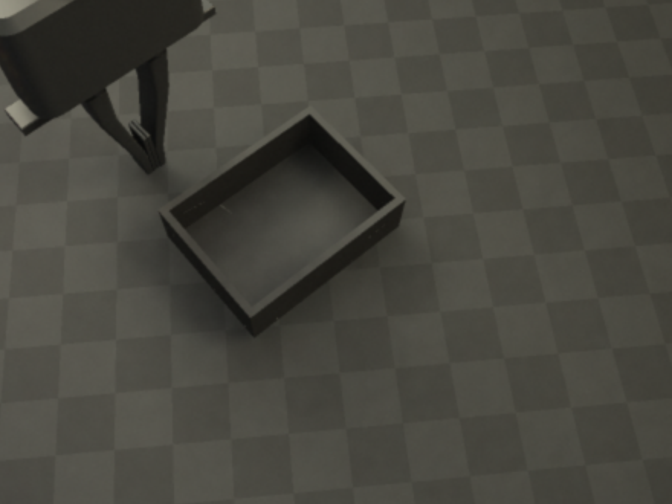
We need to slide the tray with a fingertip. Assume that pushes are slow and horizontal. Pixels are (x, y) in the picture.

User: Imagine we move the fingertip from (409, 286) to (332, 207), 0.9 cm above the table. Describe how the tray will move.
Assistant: It slides, and turns counterclockwise by about 20° (seen from above).
